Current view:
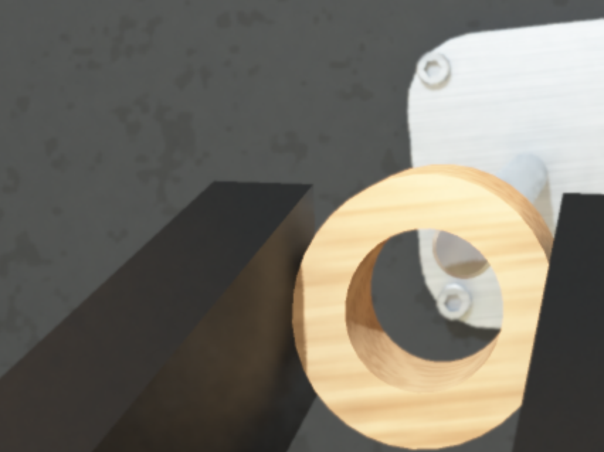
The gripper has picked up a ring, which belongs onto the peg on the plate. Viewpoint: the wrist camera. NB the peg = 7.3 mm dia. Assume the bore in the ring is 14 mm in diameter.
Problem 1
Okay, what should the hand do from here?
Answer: It's lined up and straight, so guide it straight on.
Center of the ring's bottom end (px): (442, 286)
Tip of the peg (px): (463, 246)
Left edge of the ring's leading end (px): (322, 285)
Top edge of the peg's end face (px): (464, 217)
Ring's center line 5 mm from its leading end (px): (432, 300)
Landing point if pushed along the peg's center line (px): (468, 255)
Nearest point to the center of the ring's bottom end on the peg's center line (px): (437, 275)
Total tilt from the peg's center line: 0°
